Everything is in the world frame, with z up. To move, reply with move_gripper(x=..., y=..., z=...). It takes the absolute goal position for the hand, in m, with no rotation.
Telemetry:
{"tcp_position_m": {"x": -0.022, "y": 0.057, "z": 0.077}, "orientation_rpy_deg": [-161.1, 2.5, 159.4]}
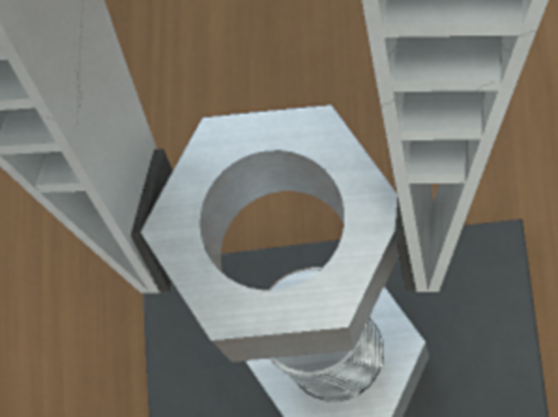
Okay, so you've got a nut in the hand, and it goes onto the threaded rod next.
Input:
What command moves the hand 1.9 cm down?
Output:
move_gripper(x=-0.022, y=0.057, z=0.058)
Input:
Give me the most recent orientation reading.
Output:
[-161.1, 2.5, 159.4]
